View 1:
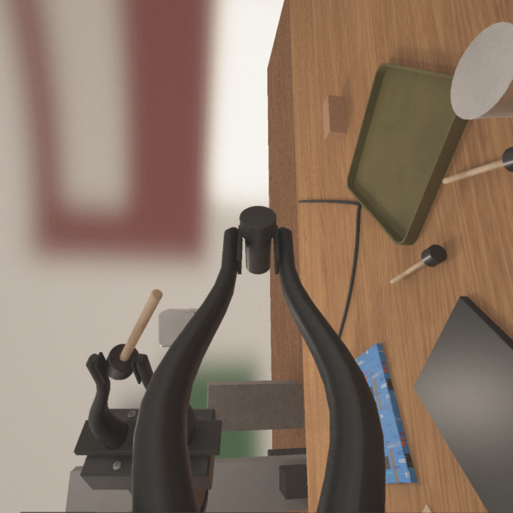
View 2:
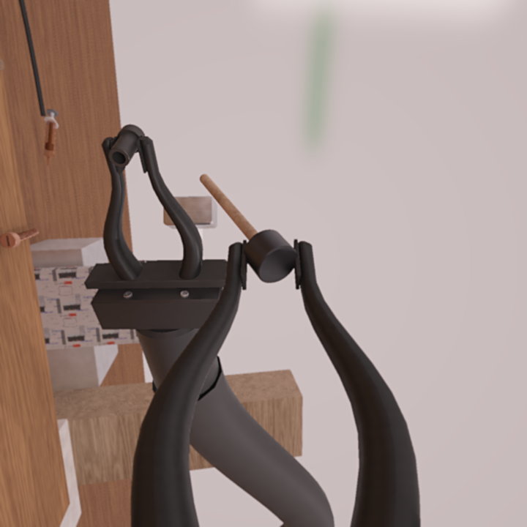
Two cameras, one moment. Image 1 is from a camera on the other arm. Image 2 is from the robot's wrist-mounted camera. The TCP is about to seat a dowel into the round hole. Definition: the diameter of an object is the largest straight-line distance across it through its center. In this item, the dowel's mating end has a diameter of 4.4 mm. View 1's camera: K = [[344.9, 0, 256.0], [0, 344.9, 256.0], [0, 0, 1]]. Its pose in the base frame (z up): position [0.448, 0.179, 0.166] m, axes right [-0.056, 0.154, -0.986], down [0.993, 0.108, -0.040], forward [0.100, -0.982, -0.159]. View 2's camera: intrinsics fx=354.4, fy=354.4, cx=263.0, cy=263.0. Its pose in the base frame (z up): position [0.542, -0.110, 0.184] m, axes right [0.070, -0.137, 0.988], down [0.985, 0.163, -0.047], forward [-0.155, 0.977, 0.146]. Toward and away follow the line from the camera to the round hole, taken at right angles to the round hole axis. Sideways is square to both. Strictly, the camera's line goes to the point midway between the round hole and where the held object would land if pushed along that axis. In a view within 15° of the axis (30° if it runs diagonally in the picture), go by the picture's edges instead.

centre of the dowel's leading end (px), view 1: (157, 293)
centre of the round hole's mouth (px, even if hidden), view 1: (258, 266)
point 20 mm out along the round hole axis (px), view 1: (258, 299)
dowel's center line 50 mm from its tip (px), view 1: (127, 350)
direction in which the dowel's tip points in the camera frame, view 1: [0.47, -0.62, -0.63]
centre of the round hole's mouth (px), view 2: (118, 157)
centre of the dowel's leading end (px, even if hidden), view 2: (203, 178)
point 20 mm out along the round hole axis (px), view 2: (104, 180)
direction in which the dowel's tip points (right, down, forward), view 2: [-0.47, -0.58, 0.67]
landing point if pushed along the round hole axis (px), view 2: (206, 168)
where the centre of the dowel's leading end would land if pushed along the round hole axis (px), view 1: (152, 278)

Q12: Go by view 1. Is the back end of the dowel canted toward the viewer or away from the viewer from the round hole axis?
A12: away

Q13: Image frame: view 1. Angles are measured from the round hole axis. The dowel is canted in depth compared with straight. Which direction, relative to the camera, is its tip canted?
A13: Toward the camera

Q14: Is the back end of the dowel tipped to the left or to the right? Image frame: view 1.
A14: left

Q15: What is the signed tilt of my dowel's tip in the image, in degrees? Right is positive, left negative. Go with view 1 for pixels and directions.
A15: 27°
